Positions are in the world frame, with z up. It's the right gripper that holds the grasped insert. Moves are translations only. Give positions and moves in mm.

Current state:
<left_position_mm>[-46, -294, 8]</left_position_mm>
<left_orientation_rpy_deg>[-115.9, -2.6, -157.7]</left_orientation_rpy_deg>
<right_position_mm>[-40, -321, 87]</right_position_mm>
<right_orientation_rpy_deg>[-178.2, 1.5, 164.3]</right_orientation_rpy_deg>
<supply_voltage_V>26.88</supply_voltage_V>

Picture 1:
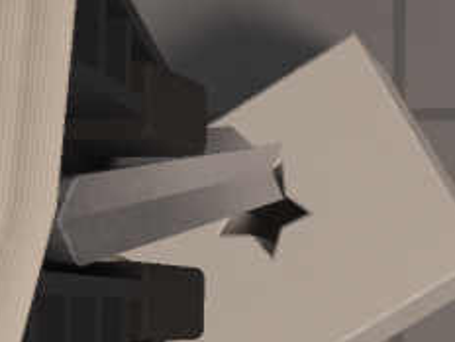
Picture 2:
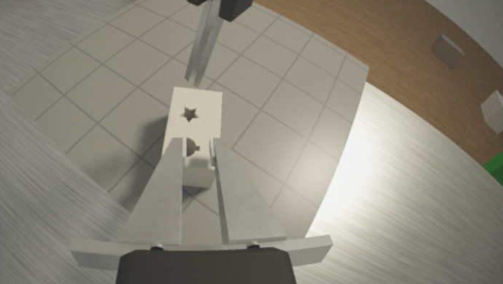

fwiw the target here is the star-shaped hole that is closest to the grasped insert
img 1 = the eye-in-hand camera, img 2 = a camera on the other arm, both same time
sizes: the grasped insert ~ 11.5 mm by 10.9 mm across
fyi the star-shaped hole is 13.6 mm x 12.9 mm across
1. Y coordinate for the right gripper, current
-321 mm
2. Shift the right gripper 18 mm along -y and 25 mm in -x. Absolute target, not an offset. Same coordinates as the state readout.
[-65, -339, 87]
